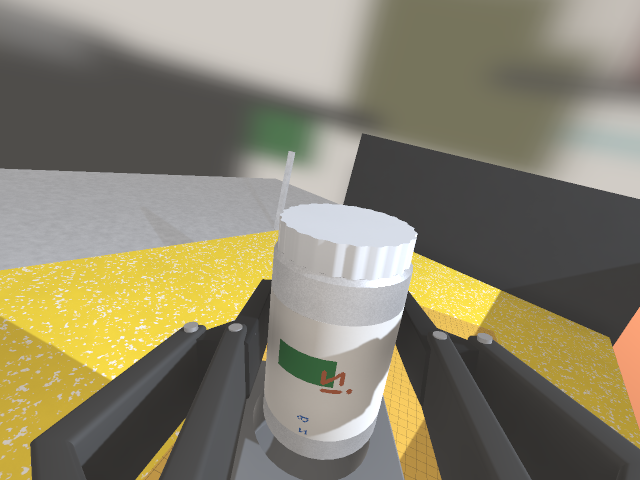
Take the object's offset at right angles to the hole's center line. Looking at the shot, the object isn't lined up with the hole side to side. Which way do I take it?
Left

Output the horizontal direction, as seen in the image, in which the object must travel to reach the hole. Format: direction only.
left

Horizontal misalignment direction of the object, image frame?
right

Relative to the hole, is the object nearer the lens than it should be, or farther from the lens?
Farther

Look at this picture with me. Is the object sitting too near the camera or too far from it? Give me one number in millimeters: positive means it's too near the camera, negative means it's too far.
-4 mm

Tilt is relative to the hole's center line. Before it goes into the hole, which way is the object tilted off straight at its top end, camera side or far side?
Camera side

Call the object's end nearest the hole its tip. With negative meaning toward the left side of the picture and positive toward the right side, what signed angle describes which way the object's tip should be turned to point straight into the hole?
-6°

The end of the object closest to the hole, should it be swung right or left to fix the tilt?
It should be swung left.
